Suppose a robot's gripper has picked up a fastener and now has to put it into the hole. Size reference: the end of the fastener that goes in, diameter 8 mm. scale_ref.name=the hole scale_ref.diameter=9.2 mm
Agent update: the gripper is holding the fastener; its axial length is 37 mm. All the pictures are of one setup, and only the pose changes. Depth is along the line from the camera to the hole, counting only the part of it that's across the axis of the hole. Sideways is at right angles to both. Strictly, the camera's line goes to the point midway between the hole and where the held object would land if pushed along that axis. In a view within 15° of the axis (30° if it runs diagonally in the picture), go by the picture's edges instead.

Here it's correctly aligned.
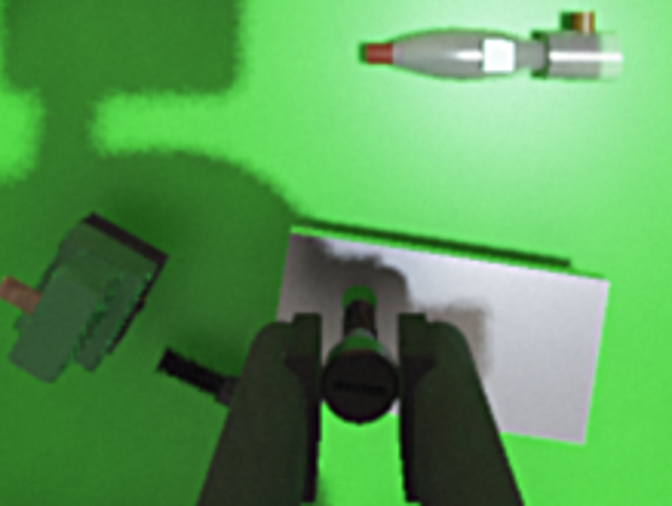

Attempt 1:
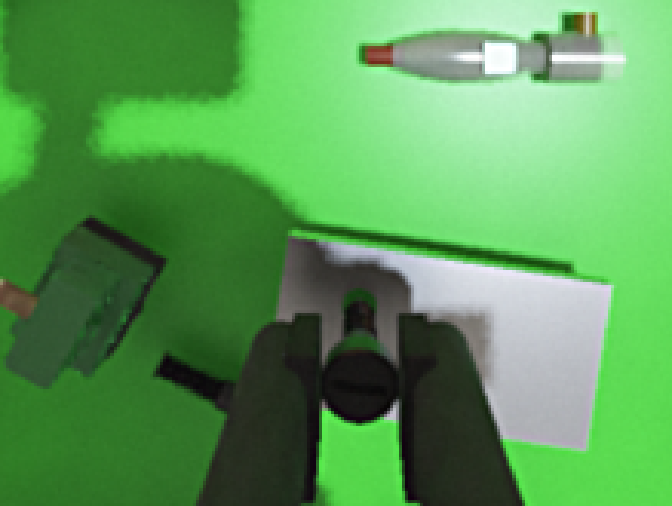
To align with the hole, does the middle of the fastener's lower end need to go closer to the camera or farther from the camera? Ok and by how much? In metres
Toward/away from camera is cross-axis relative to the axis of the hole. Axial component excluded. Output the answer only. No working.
0.000 m
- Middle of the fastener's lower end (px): [359, 314]
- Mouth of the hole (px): [359, 307]

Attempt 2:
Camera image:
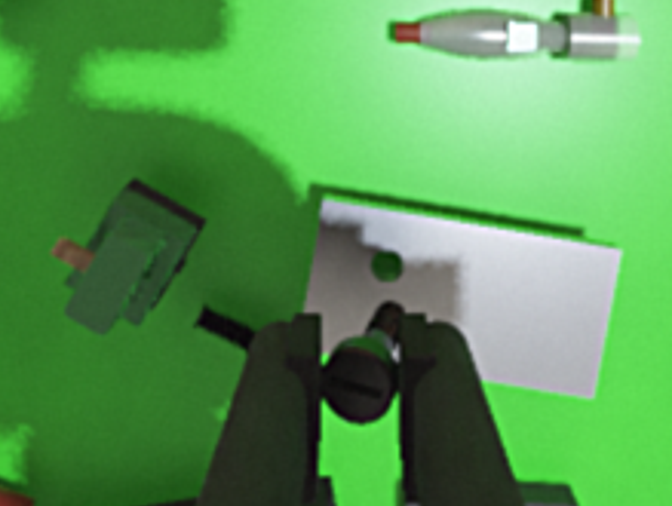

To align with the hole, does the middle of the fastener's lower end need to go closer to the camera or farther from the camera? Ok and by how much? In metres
0.004 m closer
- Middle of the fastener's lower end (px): [391, 316]
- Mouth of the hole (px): [387, 266]

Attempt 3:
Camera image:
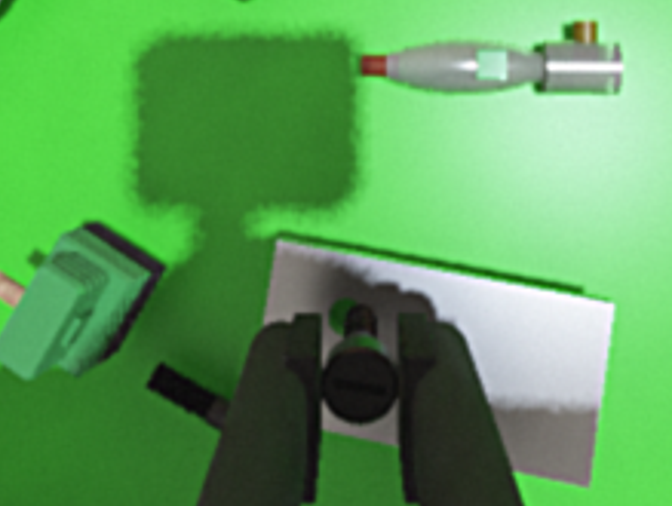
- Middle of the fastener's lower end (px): [360, 319]
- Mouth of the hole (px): [346, 317]

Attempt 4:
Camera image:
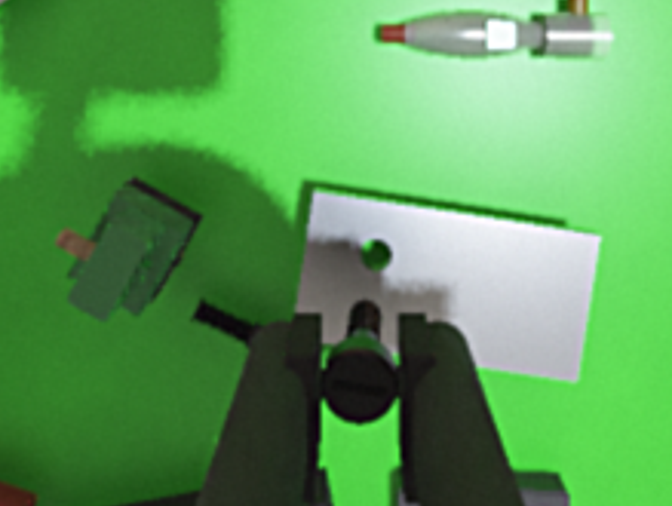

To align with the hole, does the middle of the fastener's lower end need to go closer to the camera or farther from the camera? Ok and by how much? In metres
0.005 m closer
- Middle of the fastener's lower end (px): [365, 314]
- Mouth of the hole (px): [376, 255]
